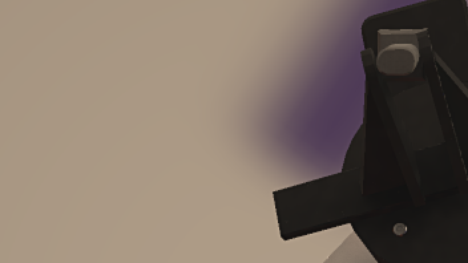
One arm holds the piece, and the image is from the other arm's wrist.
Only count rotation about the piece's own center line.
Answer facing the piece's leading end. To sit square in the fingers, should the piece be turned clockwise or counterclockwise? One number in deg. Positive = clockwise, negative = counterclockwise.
-16
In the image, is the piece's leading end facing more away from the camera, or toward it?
Toward
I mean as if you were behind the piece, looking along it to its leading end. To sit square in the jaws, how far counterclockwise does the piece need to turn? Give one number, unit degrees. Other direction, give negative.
-16
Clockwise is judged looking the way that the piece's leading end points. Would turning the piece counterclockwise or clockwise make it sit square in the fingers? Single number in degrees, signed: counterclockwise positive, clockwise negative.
-16
